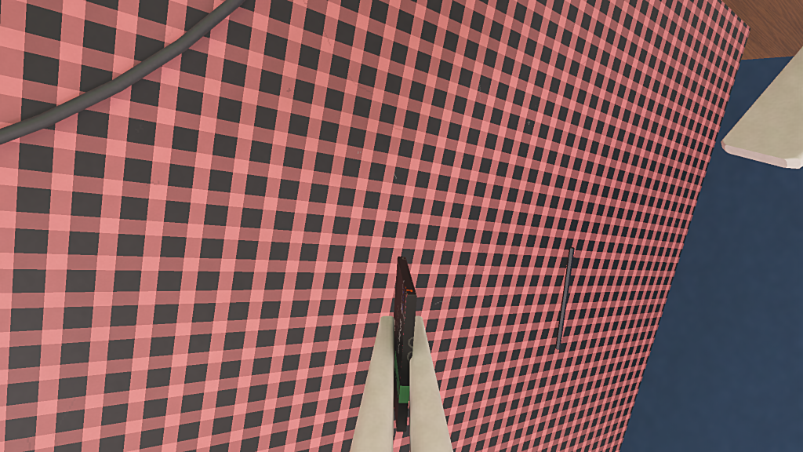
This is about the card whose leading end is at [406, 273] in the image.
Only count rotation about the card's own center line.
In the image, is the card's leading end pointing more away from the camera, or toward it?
Toward
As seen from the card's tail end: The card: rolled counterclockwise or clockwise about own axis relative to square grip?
Clockwise
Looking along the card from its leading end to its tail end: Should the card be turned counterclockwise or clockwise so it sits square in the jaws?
Clockwise
